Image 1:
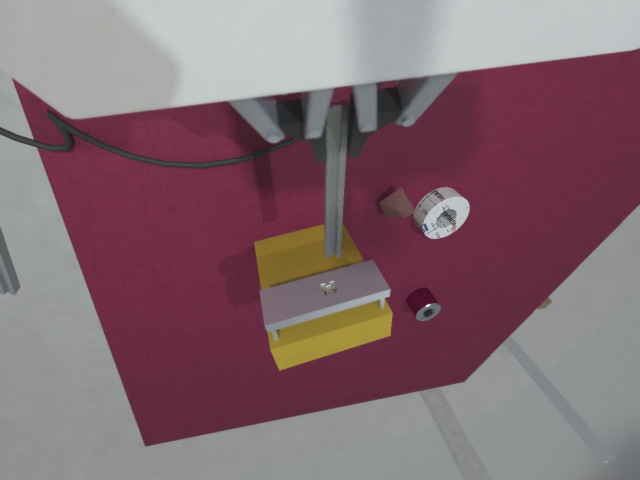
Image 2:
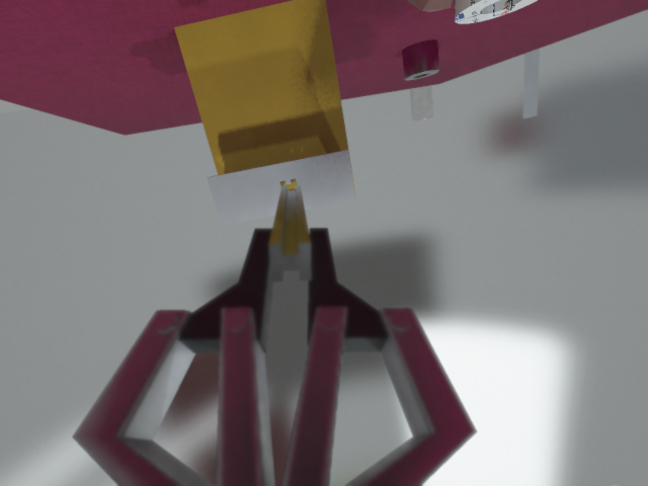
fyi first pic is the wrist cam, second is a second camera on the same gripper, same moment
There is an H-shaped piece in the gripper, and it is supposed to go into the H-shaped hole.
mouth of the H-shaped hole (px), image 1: (329, 288)
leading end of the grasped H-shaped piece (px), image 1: (332, 252)
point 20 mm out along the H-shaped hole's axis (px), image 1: (326, 268)
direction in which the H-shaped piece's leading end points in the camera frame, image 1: [0.01, 0.75, 0.66]
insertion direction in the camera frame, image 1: [0.11, 0.74, 0.66]
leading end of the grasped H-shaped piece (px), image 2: (291, 194)
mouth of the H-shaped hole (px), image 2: (289, 187)
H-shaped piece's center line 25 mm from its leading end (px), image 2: (291, 204)
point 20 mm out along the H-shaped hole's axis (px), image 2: (285, 192)
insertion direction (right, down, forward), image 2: [0.00, -0.32, 0.95]
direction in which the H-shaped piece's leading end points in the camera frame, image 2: [-0.10, -0.33, 0.94]
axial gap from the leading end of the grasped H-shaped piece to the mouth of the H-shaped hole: 32.3 mm
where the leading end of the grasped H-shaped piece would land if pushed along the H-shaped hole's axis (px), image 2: (297, 185)
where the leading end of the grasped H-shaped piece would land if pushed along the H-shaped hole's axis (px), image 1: (335, 285)
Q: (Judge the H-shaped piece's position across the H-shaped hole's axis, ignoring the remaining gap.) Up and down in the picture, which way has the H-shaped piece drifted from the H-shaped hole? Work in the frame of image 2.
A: Up
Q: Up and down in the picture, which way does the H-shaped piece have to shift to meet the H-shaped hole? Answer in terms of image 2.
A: Down
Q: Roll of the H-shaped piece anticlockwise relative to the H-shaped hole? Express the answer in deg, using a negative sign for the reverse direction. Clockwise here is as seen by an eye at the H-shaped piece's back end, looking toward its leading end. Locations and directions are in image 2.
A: -11
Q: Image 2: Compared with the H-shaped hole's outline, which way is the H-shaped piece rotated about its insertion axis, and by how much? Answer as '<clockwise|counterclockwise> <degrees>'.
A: clockwise 11
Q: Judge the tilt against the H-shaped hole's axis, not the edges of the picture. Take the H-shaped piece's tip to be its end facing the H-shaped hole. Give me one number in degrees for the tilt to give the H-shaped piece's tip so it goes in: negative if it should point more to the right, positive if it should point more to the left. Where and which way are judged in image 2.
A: -6°
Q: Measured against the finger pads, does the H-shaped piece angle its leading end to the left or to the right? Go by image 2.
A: left
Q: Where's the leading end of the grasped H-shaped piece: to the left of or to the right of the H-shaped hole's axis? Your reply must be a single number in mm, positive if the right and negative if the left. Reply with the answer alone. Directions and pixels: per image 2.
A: 4.6
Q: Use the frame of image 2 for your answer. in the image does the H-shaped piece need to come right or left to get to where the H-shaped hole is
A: left
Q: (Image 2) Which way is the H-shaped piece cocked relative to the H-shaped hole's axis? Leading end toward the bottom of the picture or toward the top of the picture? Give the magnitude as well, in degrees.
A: 1° up
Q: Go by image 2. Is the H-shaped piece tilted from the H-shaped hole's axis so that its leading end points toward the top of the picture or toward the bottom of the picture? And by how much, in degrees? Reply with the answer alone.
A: 1° up
